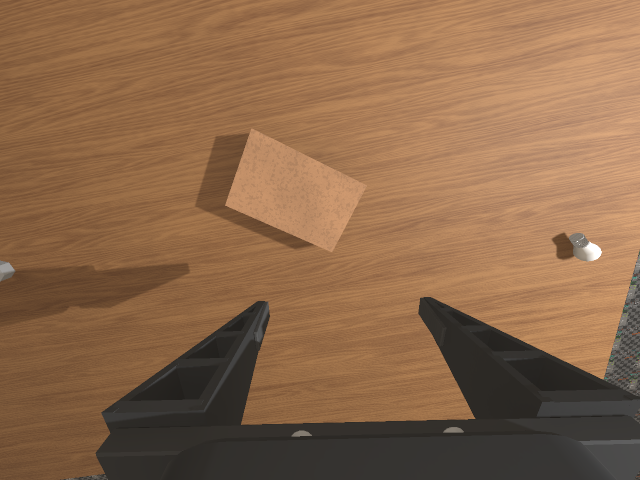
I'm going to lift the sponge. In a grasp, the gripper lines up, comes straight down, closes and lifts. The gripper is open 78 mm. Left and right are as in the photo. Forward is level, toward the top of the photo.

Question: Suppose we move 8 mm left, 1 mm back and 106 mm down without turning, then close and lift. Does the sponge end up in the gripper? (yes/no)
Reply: no

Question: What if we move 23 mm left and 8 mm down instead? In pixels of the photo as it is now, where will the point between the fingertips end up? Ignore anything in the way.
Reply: (301, 298)

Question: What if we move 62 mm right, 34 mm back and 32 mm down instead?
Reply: (426, 321)

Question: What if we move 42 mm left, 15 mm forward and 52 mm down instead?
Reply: (277, 245)

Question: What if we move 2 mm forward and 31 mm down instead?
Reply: (339, 276)
